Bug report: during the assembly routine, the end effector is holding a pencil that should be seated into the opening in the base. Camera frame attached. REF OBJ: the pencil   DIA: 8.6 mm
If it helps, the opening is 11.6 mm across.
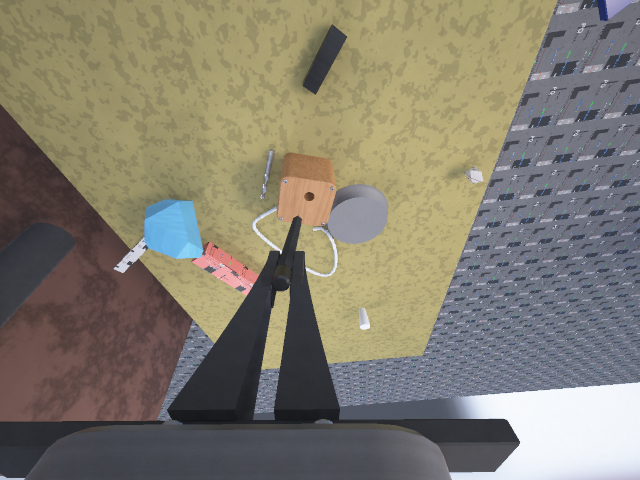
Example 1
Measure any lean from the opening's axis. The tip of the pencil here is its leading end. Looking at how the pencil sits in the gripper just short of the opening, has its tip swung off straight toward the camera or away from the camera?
Its tip has swung 23° away from the camera.
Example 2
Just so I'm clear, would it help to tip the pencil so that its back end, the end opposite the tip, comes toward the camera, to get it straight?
No
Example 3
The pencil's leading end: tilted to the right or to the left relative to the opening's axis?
right
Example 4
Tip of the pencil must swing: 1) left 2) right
1
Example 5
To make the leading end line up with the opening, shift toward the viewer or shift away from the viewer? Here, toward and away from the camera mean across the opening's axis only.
away
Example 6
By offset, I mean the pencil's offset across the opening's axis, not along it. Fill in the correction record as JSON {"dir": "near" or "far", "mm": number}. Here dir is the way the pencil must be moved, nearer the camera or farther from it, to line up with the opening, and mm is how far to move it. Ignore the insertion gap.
{"dir": "far", "mm": 11.3}
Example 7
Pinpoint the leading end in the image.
(298, 215)
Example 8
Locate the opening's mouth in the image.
(309, 196)
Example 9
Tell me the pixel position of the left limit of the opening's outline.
(303, 196)
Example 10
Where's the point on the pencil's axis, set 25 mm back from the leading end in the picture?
(296, 222)
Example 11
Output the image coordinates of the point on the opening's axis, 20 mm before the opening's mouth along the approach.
(309, 207)
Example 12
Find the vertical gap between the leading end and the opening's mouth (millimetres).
47.7
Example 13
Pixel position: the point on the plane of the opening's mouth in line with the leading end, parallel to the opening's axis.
(299, 187)
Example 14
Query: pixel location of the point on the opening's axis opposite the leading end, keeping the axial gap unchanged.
(309, 224)
